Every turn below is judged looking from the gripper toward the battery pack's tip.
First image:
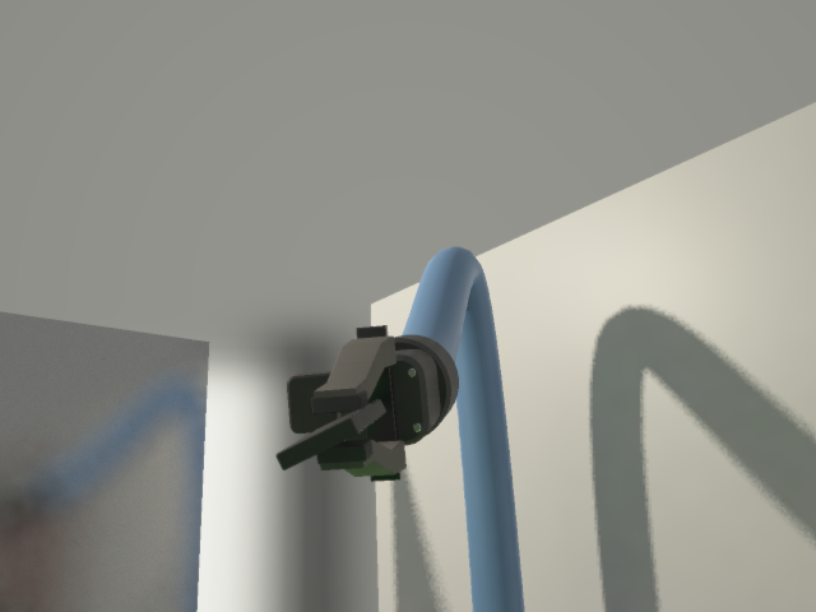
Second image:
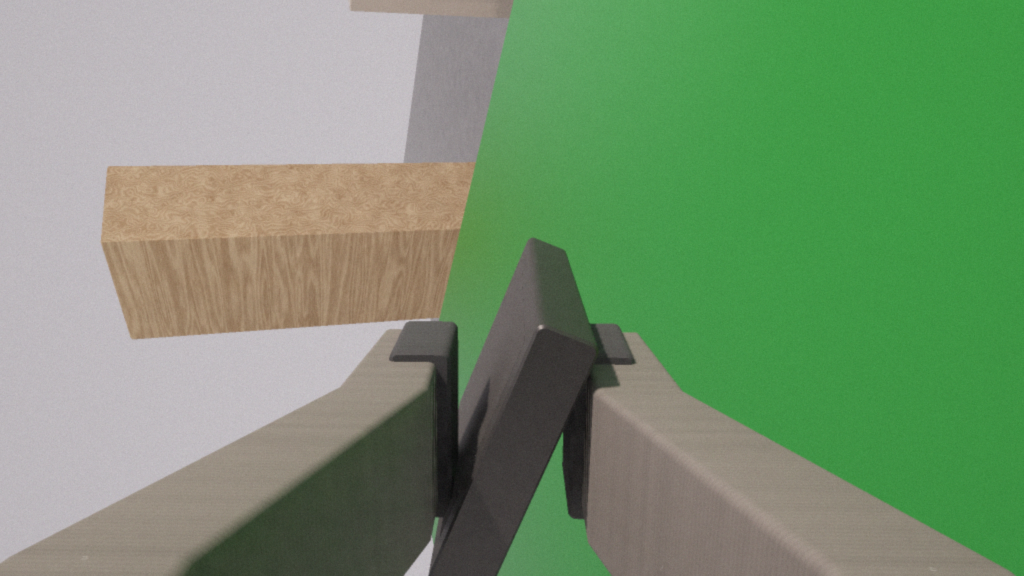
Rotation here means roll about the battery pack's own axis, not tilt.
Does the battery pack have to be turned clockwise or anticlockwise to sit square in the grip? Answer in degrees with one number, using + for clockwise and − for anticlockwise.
-22
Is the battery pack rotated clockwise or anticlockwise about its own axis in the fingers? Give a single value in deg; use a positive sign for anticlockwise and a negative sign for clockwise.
-22
